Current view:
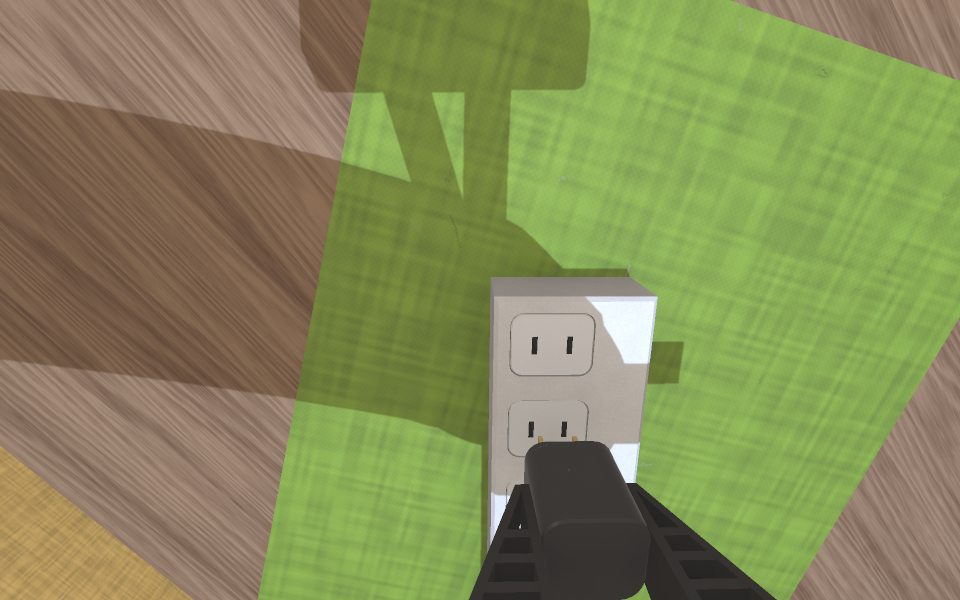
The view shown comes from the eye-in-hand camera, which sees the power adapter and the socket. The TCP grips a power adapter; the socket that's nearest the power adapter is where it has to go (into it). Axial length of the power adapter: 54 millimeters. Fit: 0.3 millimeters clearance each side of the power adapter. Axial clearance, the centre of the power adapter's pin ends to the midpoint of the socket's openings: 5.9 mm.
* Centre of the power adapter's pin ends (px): x=556, y=442
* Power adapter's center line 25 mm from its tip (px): x=570, y=488
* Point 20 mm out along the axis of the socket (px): x=557, y=461
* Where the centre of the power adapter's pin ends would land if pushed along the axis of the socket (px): x=553, y=433
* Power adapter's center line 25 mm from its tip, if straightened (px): x=570, y=488
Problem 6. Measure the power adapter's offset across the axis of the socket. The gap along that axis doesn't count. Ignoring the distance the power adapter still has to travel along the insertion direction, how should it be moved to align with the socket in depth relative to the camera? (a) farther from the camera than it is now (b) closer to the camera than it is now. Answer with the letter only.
b
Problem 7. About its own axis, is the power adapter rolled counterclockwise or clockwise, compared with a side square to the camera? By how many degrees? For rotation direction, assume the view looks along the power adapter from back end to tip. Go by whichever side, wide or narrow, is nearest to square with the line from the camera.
18° clockwise
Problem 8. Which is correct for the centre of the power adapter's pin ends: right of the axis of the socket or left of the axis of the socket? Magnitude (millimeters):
1.8 mm right
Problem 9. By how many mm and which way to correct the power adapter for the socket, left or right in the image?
1.8 mm left
